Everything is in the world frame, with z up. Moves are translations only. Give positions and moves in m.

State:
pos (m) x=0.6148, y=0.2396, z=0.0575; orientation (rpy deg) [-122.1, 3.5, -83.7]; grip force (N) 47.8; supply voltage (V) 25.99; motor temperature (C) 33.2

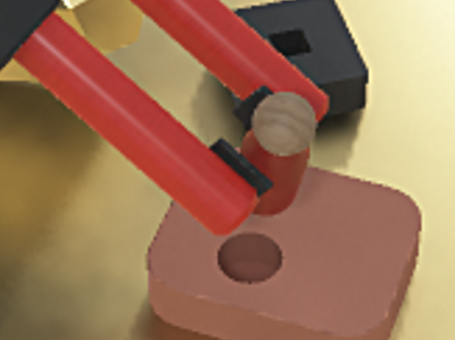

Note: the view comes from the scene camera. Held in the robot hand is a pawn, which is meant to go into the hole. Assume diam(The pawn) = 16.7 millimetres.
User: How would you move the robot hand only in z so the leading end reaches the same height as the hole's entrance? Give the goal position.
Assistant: x=0.6148, y=0.2396, z=0.0269

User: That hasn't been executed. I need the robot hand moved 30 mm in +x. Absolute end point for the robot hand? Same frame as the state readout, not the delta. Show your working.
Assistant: Now at x=0.6148, y=0.2396, z=0.0575
Move by x=0.0300, y=0.0000, z=0.0000
x: 0.6148 + 0.0300 = 0.6448
y: 0.2396 + 0.0000 = 0.2396
z: 0.0575 + 0.0000 = 0.0575
So: x=0.6448, y=0.2396, z=0.0575
